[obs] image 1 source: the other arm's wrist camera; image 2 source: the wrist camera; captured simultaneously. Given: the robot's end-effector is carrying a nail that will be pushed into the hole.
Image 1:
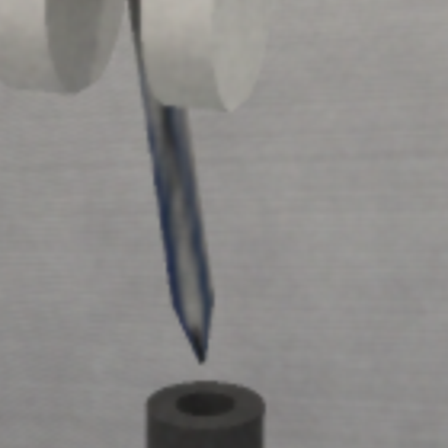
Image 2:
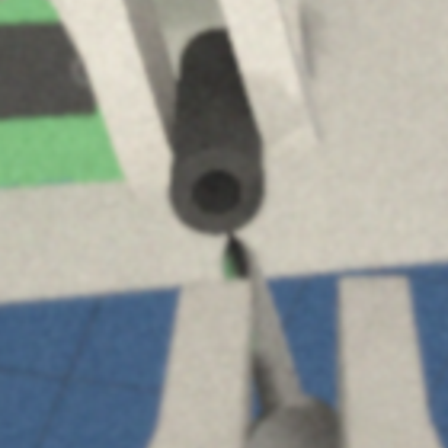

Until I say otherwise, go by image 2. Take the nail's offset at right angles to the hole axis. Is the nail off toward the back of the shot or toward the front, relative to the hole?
Toward the back
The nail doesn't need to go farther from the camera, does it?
No, it doesn't.
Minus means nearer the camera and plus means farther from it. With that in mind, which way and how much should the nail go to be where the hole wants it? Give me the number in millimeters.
-2.6 mm
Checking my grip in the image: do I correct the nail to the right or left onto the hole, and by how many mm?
Left, 1.0 mm
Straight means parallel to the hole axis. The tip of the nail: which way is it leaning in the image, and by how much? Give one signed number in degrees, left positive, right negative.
8.3°
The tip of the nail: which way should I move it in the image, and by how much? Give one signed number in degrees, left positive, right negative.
-8.3°
